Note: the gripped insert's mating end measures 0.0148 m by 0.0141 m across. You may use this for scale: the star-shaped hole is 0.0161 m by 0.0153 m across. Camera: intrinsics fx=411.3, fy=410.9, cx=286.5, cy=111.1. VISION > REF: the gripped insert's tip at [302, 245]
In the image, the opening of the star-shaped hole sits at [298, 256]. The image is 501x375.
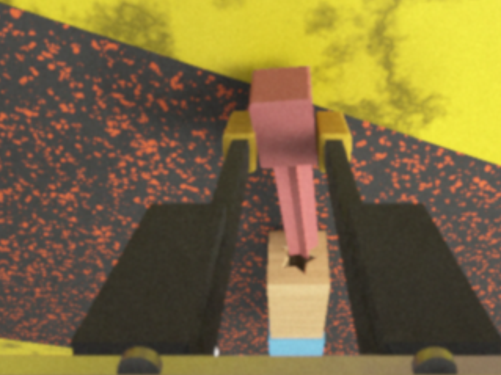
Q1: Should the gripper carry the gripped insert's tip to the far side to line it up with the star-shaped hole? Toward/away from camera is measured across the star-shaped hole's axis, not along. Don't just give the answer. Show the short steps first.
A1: Tip at [302, 245], star-shaped hole at [298, 256]
Gap along the axis ≈ 4.0 mm
Pushed straight in, it lands at [302, 250]
Its miss has a component of 7.0 px to the far side
Scale that way ≈ 1.88 px/mm
Offset = 7.0 / 1.88 = 3.7 mm
So: No

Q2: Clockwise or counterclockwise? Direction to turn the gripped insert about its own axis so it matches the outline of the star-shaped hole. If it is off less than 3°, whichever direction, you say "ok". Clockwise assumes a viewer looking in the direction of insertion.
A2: ok

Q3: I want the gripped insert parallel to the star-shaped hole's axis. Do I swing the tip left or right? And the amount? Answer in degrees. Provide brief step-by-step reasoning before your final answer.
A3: Tip at [302, 245]
50 mm back along its center line: [293, 180]
If it were straight, that would be at [305, 179]
The difference has a component of 11.8 px left
At about 2.48 px/mm, that's 11.8 / 2.48 = 4.8 mm
Its rear end leans asin(4.8 / 50) = 6° that way, so its tip points right
So: Left, 6°

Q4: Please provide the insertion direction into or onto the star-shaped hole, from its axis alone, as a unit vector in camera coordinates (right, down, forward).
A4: [0.00, 0.75, 0.66]

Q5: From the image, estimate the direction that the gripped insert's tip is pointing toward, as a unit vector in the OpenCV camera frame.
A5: [0.10, 0.75, 0.66]

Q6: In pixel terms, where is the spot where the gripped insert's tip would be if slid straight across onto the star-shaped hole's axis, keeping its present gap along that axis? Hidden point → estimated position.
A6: [298, 252]

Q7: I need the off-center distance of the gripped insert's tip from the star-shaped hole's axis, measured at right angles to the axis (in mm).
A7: 4.1 mm
